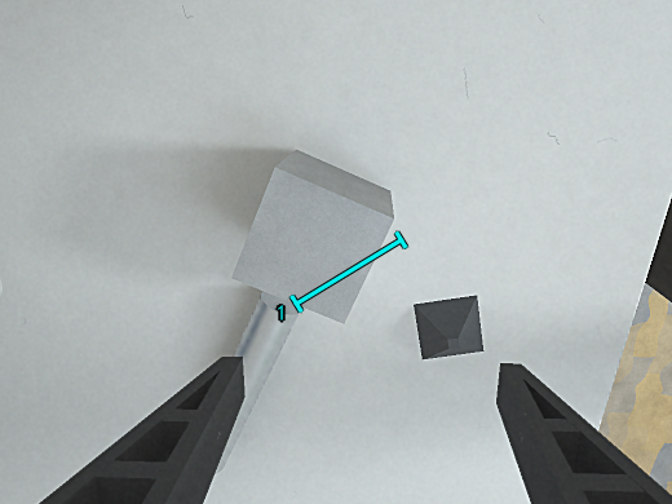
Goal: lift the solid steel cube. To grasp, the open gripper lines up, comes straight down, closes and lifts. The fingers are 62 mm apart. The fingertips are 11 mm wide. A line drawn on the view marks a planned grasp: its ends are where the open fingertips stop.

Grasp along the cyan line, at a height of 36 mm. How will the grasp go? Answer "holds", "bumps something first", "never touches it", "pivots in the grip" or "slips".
slips
